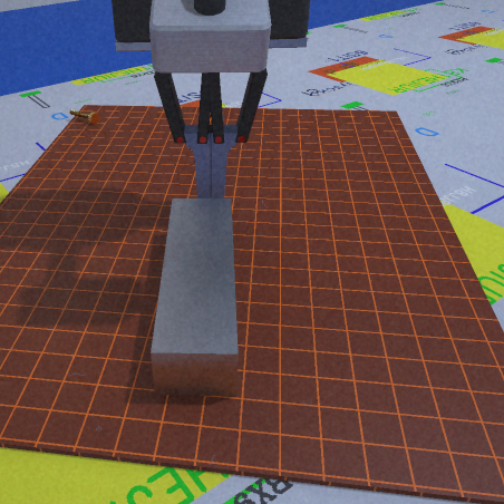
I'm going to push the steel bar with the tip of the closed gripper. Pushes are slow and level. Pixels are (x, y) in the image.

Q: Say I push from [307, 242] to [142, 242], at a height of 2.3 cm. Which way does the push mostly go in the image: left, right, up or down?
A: left

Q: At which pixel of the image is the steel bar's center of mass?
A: [199, 280]

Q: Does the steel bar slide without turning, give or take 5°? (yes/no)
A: no
